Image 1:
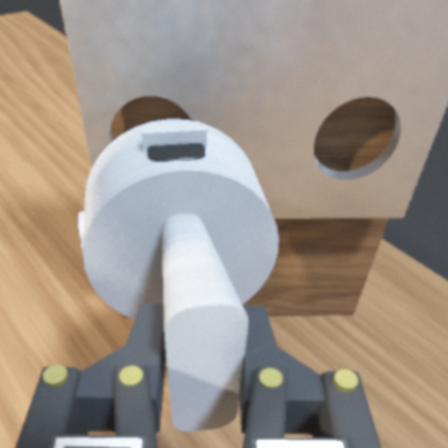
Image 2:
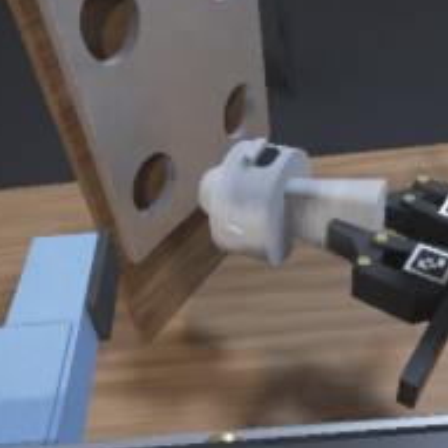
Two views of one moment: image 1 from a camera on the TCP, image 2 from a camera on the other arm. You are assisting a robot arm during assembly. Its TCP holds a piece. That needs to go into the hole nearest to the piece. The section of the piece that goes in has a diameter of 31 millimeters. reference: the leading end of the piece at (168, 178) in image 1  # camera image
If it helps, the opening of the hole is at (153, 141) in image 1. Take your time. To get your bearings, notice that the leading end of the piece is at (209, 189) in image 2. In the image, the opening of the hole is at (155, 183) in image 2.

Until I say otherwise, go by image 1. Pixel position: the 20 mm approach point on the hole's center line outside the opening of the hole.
(151, 167)
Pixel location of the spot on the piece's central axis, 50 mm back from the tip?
(186, 275)
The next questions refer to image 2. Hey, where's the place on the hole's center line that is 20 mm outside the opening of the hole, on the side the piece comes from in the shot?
(185, 194)
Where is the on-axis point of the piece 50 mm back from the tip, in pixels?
(303, 210)
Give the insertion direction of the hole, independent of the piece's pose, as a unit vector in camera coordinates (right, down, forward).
[-0.83, -0.28, 0.49]
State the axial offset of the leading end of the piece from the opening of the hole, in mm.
30.7 mm
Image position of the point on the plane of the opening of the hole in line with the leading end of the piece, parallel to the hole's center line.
(162, 173)
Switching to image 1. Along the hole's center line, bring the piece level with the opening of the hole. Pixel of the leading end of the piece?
(170, 135)
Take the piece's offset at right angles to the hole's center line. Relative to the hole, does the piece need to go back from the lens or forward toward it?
Back from the lens, 2.9 mm.
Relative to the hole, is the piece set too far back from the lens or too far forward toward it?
Too far forward toward the lens, 2.9 mm.
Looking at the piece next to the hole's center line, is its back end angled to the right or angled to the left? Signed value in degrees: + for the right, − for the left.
7
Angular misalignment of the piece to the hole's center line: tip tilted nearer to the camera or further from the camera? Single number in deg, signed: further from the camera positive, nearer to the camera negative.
1
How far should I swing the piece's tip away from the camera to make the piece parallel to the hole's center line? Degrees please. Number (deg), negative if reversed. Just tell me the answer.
-1
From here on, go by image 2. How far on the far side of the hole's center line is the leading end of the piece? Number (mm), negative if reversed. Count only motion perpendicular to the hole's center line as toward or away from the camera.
2.8
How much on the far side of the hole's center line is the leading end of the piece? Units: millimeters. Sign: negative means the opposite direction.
2.8
